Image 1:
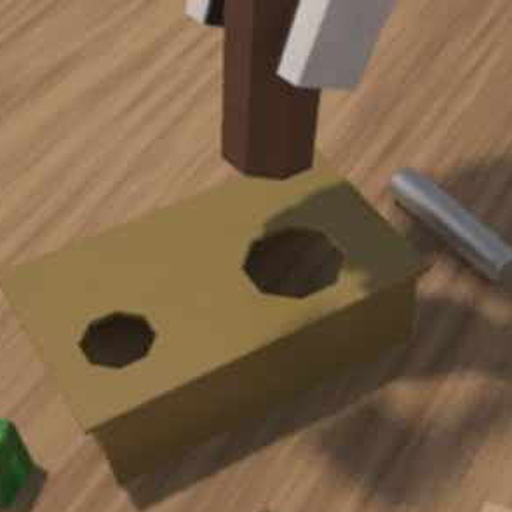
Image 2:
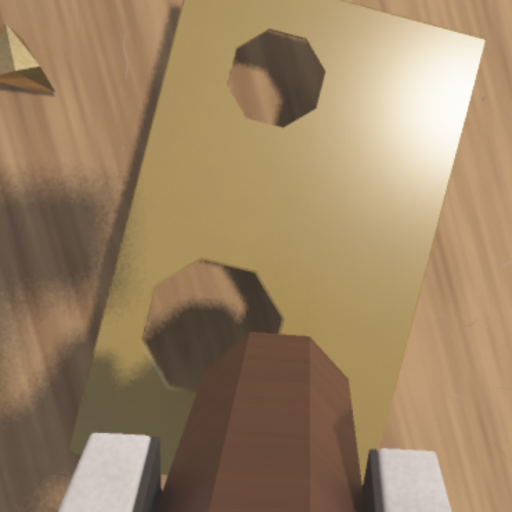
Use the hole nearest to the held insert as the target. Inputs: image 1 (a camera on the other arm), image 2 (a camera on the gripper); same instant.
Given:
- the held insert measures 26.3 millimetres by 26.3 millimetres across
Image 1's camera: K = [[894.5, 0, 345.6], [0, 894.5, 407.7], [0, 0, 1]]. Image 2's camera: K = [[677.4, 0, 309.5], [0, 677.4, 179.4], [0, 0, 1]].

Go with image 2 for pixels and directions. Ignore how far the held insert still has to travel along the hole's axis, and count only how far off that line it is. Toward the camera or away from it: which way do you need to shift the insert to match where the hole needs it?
Toward

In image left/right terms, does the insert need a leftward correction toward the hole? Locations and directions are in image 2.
Yes

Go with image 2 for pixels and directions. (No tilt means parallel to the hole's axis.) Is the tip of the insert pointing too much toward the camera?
Yes

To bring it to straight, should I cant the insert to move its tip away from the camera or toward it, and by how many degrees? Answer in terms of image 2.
Tip away from the camera, 8°

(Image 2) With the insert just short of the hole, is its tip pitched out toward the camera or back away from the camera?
Out toward the camera
